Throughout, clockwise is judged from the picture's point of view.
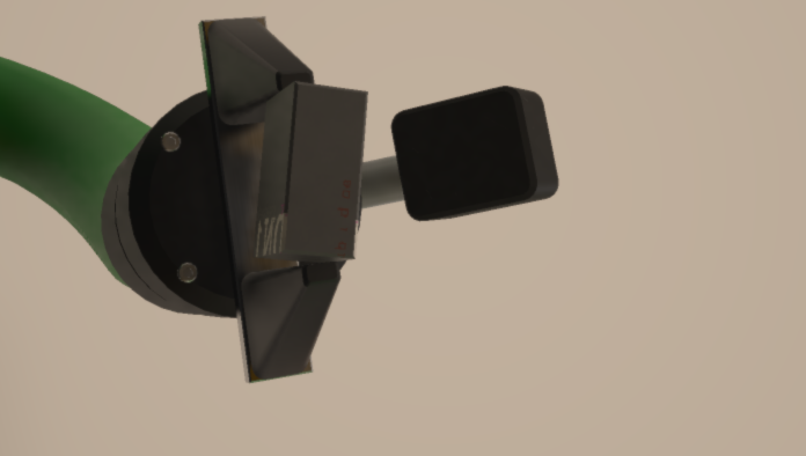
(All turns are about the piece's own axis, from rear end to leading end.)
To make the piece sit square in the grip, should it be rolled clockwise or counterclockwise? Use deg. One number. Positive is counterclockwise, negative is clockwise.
12.6
